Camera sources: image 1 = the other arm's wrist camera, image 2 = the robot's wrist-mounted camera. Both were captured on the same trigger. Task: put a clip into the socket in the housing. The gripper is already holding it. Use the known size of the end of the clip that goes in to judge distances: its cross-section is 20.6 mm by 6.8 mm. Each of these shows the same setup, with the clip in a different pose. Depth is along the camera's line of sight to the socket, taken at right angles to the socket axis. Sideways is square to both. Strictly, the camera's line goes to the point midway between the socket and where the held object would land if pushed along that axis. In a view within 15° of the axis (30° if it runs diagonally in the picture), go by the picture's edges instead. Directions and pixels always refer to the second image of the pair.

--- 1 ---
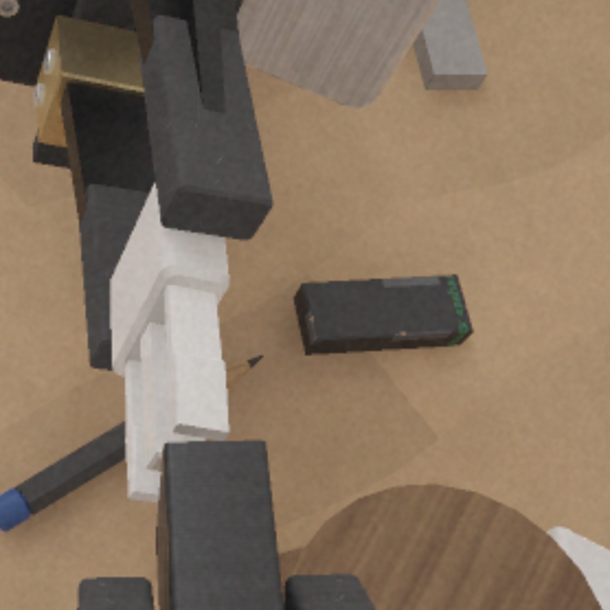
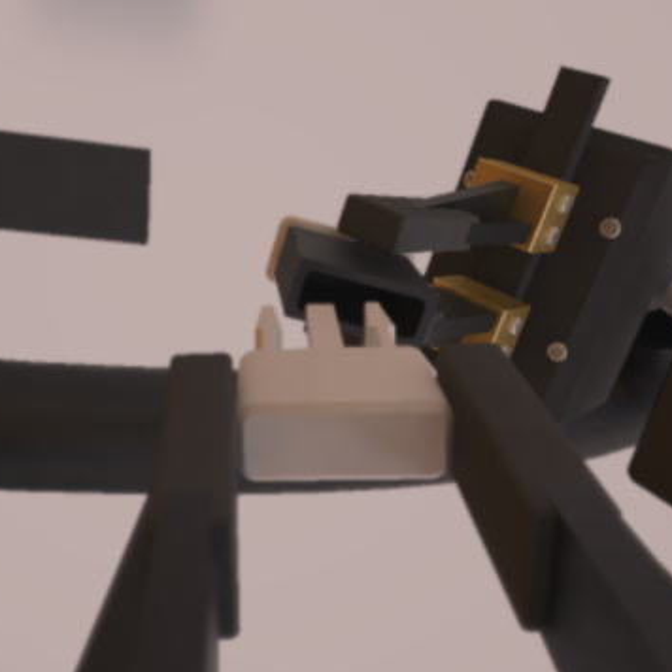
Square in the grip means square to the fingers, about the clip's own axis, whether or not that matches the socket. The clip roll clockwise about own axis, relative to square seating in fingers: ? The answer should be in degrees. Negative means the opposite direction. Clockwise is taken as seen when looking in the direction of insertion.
0
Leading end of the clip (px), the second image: (319, 324)
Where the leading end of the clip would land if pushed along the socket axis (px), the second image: (314, 308)

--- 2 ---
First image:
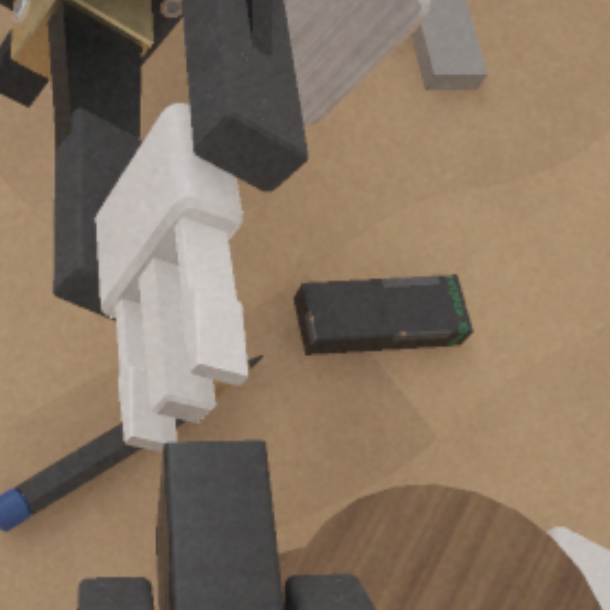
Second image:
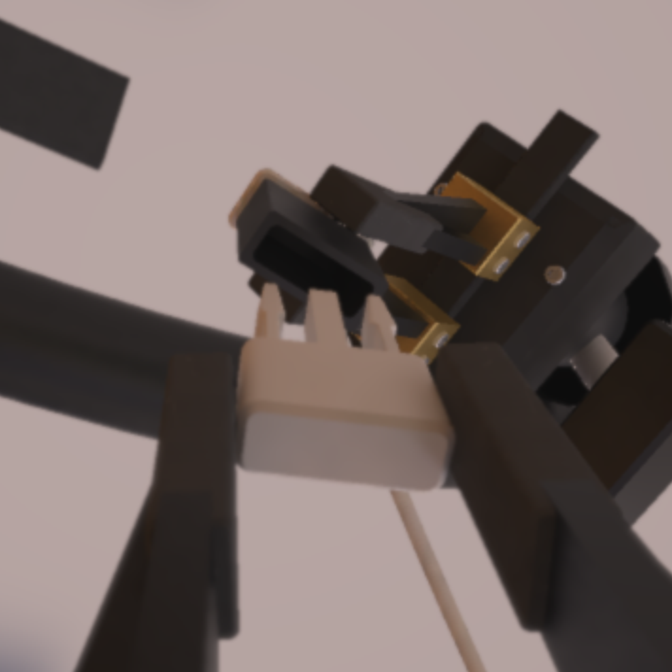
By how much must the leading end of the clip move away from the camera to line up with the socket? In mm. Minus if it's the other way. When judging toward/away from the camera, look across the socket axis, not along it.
-2.4
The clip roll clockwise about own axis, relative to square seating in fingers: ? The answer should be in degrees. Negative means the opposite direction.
9
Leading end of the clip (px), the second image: (319, 309)
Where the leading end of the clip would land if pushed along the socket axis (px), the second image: (312, 285)
